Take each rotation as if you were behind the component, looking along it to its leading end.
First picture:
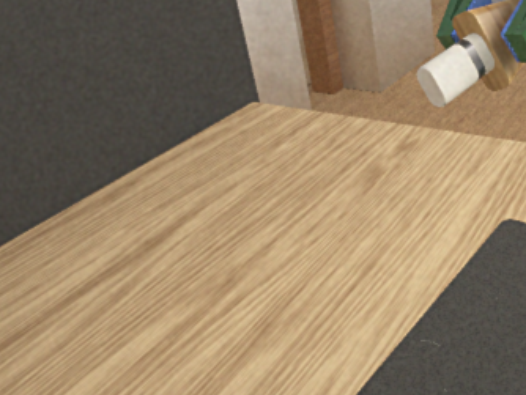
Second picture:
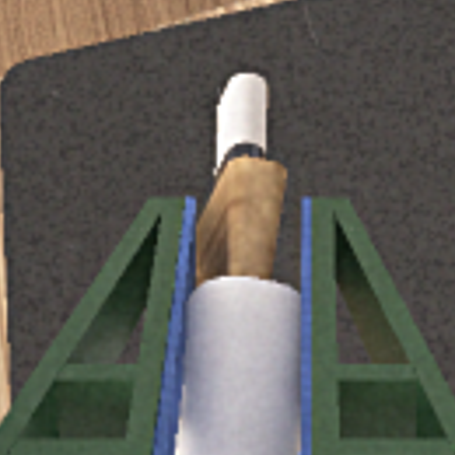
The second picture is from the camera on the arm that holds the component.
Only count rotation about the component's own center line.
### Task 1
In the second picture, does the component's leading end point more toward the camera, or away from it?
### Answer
away
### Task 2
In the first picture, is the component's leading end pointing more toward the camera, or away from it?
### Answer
toward
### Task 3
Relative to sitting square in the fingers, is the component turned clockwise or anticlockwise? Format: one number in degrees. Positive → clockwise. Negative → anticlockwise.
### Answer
18.6
